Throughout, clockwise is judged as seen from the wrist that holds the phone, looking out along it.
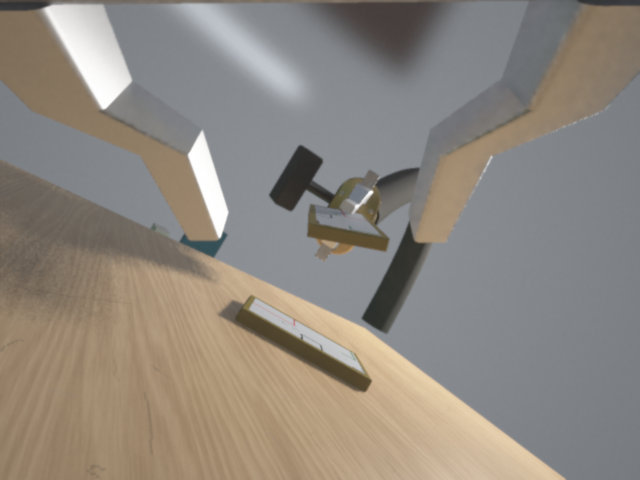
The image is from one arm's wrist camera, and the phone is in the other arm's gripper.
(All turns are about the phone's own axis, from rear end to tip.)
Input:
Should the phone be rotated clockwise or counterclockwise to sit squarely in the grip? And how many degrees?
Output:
20° counterclockwise
